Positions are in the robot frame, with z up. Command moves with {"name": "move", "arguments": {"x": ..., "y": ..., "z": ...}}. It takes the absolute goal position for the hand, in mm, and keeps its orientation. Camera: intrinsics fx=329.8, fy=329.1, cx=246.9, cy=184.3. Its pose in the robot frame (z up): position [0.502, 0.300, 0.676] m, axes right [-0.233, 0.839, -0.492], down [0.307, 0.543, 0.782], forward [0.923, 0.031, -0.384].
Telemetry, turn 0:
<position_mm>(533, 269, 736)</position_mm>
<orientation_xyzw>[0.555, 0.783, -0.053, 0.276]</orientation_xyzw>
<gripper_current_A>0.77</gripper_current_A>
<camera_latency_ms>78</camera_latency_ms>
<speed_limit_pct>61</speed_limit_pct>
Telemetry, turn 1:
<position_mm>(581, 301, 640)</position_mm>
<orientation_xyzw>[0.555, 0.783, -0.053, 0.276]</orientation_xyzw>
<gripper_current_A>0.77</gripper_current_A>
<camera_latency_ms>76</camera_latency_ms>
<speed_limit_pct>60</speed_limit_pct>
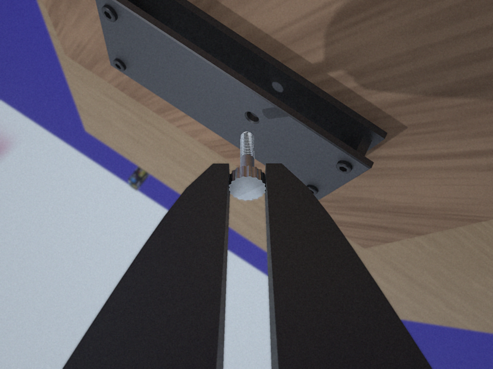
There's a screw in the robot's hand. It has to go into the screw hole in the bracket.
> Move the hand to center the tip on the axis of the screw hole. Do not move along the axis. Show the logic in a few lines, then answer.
Now at (581, 301, 640)
Move by (2, -2, 0)
x: 581 + 2 = 583
y: 301 - 2 = 299
z: 640 + 0 = 640
Final answer: {"name": "move", "arguments": {"x": 583, "y": 299, "z": 640}}
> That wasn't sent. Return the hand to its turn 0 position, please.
{"name": "move", "arguments": {"x": 533, "y": 269, "z": 736}}
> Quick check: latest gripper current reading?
0.77 A
